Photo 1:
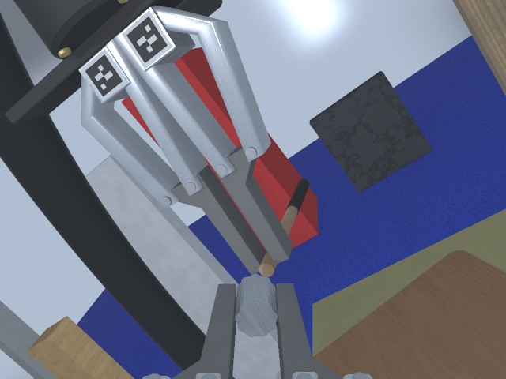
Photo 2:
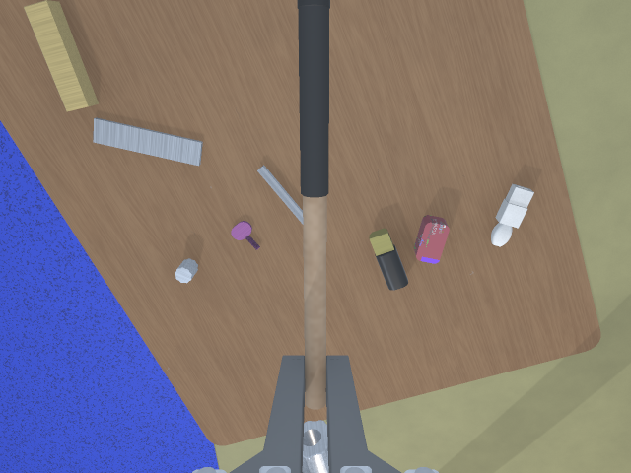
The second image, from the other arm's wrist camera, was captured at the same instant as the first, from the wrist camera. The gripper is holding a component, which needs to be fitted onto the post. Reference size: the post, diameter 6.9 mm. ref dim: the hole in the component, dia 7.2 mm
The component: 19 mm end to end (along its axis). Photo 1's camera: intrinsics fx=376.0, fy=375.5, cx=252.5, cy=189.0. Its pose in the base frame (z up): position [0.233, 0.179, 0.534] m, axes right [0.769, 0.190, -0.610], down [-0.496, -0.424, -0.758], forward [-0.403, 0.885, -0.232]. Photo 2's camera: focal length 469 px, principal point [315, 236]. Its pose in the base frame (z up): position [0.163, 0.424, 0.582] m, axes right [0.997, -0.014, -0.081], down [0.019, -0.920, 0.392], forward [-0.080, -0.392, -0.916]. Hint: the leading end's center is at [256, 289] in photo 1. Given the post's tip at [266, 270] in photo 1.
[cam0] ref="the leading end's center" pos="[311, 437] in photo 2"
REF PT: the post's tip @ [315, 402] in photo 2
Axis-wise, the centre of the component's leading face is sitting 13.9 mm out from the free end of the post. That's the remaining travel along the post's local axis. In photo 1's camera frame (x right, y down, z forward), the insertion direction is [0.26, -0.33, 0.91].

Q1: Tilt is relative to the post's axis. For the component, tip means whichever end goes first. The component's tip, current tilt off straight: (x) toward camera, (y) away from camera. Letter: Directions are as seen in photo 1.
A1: y

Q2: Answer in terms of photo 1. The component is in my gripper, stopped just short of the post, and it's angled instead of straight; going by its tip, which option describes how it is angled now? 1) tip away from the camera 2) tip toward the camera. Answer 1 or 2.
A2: 1

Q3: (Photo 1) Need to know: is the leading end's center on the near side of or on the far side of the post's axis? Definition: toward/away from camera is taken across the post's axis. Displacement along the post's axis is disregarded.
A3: Far side
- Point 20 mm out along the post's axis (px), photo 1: [254, 296]
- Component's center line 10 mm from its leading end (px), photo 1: [256, 304]
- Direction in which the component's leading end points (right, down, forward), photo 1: [0.00, -0.33, 0.94]
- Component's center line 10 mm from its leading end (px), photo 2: [317, 458]
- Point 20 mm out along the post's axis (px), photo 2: [315, 453]
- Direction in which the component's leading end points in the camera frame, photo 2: [-0.23, -0.89, -0.39]
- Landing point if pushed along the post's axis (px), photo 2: [310, 402]
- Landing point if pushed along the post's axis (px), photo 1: [263, 272]

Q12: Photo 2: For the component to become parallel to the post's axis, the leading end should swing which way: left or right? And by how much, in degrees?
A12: 13° right

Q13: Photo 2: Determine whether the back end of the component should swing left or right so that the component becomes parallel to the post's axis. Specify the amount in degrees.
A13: 13° left
